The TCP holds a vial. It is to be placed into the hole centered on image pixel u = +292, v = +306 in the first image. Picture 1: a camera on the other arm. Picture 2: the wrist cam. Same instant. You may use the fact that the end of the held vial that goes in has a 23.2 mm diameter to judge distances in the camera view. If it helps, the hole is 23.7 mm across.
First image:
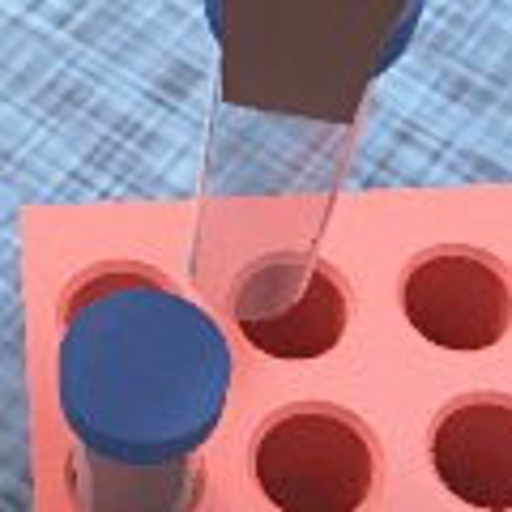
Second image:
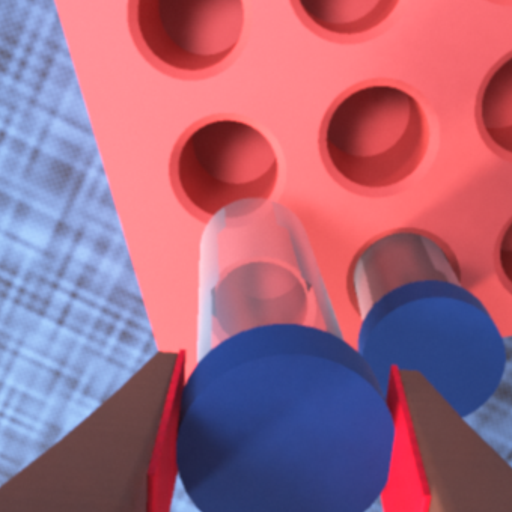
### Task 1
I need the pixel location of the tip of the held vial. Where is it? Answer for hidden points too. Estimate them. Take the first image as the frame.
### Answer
[248, 267]
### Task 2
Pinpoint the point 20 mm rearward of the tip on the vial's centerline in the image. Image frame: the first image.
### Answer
[262, 209]
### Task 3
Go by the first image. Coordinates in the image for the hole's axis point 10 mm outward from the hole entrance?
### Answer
[301, 279]
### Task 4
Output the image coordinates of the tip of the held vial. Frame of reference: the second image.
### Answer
[254, 248]
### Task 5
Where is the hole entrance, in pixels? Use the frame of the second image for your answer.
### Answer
[227, 172]
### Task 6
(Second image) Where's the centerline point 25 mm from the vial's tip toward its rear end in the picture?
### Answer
[261, 293]
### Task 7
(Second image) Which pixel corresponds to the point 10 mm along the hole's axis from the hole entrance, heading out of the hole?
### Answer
[224, 182]
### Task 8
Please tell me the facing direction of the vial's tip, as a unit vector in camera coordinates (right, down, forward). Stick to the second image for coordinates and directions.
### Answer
[-0.04, -0.37, 0.93]
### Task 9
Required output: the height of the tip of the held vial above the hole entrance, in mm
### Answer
22
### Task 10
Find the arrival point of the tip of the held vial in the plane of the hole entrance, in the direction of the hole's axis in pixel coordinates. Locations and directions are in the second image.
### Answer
[257, 218]
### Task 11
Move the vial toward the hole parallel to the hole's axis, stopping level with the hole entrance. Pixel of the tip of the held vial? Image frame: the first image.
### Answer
[235, 327]
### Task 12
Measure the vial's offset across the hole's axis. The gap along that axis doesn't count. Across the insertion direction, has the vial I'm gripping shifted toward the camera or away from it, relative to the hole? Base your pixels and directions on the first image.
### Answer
It has shifted toward the camera.
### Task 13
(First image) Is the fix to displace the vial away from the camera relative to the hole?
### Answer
Yes
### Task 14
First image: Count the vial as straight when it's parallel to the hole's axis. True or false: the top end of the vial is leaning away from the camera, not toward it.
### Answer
False
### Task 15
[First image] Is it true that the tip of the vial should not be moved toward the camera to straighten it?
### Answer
No
